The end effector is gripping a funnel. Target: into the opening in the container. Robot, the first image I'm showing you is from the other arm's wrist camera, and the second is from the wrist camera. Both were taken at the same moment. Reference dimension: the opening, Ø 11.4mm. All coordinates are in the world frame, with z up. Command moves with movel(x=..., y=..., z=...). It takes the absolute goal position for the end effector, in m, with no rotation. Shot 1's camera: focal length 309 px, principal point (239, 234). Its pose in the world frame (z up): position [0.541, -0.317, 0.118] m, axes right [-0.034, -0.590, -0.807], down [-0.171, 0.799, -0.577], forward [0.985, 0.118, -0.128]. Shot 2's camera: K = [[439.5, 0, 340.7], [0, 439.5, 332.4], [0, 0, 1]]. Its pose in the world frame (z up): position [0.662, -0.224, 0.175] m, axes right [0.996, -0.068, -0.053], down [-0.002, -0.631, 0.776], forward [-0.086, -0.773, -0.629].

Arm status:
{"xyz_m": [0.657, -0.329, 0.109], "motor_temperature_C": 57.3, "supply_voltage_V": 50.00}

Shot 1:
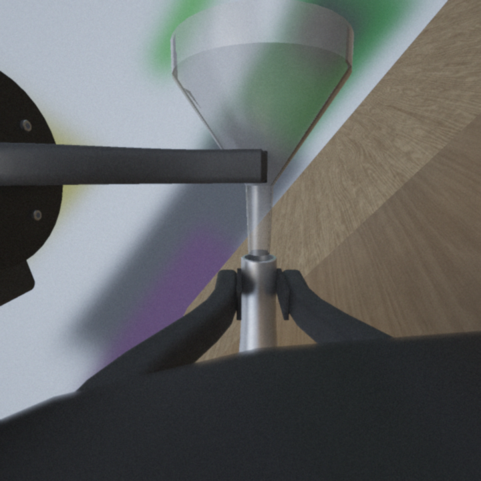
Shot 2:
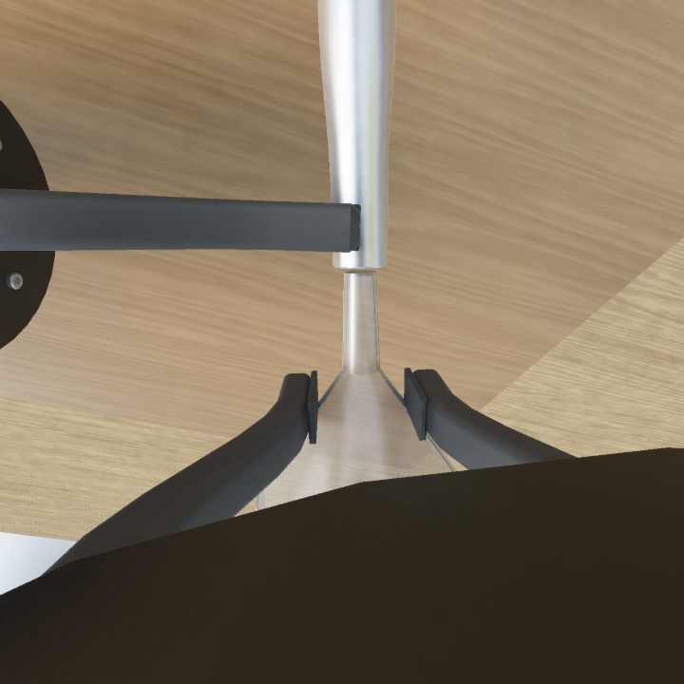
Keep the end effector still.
movel(x=0.657, y=-0.329, z=0.109)

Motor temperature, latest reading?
57.3 C
